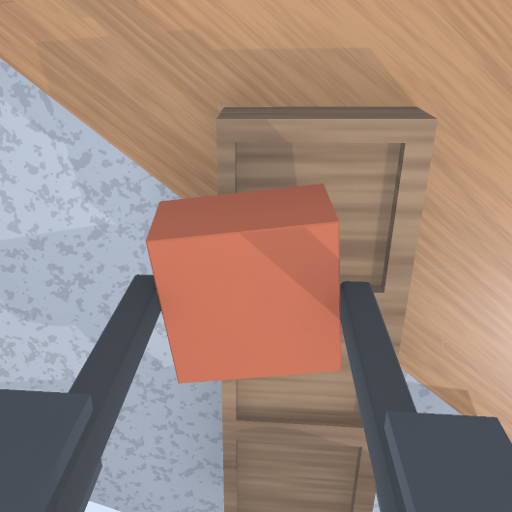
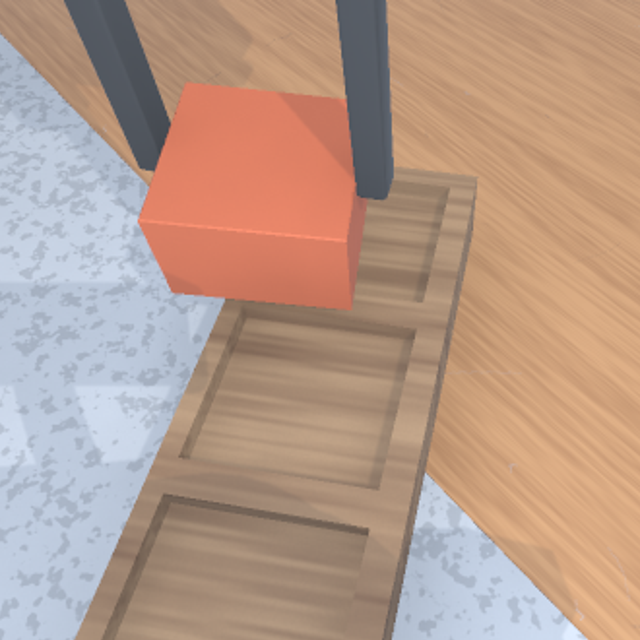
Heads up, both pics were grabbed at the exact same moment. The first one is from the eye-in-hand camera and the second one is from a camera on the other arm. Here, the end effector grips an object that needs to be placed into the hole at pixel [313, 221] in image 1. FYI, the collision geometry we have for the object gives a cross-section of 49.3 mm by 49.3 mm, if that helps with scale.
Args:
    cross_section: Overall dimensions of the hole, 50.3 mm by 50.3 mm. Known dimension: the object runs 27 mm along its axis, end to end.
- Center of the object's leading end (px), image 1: (248, 262)
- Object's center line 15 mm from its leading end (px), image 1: (249, 287)
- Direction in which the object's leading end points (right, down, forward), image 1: [0.03, -0.49, 0.87]
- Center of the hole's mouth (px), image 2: (357, 230)
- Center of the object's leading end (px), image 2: (277, 234)
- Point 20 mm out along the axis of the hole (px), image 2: (350, 174)
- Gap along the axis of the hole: 6.2 mm
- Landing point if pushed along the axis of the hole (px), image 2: (281, 250)
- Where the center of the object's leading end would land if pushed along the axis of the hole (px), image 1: (249, 254)
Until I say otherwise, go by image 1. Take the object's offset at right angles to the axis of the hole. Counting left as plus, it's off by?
21.0 mm
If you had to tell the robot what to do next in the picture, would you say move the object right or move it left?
I'd say move it right.
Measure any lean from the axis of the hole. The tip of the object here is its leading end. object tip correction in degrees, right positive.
3.8
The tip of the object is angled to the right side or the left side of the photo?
It is angled to the left side.
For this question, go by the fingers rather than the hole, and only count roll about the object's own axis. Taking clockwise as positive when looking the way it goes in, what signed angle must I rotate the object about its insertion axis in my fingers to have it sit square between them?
6.1°
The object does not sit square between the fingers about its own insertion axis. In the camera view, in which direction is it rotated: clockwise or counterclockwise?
Counterclockwise
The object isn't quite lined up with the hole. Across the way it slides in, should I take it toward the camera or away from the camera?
toward
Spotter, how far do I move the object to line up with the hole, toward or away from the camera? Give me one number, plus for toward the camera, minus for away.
+11.4 mm
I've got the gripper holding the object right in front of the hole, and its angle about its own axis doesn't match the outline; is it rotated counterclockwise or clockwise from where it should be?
It's rotated 6.2° counterclockwise from where it should be.
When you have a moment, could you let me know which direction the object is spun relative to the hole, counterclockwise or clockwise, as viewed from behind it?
Counterclockwise
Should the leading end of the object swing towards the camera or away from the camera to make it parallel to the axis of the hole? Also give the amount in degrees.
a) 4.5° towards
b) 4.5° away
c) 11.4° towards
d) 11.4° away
b
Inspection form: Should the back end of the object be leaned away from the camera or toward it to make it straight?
The back end should be leaned 4.5° toward the camera.
